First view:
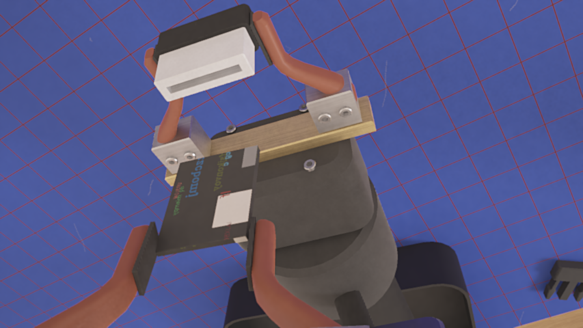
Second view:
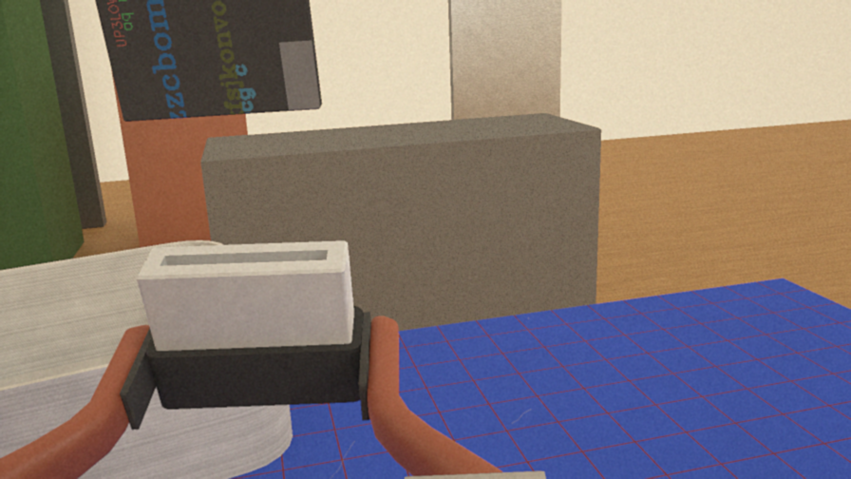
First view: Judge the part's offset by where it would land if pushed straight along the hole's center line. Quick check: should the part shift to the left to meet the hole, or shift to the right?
It should shift to the left.
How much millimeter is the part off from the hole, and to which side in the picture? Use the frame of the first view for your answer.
6 mm to the right
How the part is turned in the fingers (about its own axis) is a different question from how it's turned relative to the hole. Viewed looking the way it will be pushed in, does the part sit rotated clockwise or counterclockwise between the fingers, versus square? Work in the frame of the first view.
counterclockwise
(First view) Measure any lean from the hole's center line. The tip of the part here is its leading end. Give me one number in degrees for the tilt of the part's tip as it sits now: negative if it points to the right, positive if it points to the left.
-6°
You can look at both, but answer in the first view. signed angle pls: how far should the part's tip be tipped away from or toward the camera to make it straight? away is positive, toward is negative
-6°
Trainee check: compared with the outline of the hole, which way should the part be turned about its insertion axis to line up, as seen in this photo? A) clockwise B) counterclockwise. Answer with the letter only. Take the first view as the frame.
B
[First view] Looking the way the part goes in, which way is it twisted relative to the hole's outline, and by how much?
Clockwise, 2°
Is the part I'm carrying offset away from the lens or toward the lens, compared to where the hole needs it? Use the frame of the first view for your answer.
It's offset away from the lens.
